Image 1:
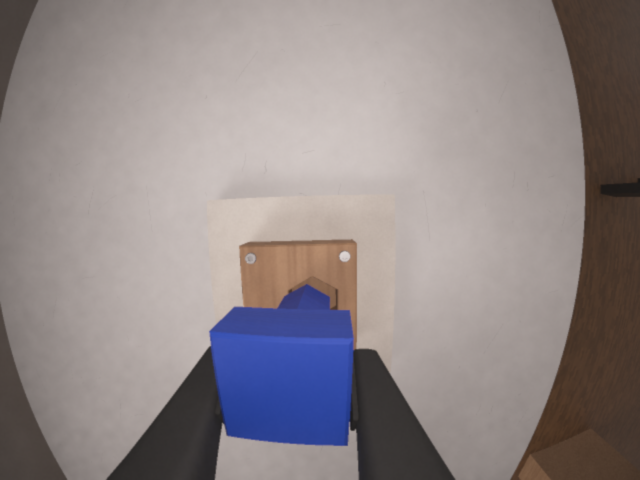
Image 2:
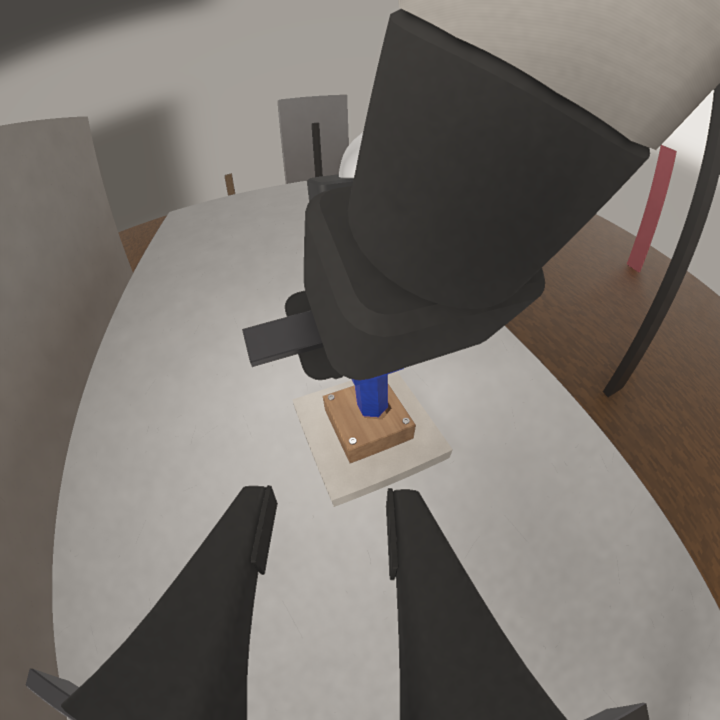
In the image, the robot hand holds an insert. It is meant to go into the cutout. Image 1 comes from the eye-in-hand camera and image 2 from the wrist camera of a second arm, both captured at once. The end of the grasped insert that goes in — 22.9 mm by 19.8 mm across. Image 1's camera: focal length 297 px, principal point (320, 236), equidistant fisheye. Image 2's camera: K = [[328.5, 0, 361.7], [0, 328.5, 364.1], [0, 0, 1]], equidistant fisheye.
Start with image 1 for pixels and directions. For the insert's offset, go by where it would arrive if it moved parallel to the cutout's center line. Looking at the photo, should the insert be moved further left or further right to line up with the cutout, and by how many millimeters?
Further right, 2 mm
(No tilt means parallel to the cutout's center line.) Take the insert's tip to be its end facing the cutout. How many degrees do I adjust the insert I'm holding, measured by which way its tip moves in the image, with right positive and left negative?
-2.8°
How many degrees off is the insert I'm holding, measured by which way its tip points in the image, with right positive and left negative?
2.8°
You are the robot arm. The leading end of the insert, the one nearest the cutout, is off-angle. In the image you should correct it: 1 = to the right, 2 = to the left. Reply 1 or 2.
2
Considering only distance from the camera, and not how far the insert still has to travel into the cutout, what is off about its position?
It is too far from the camera
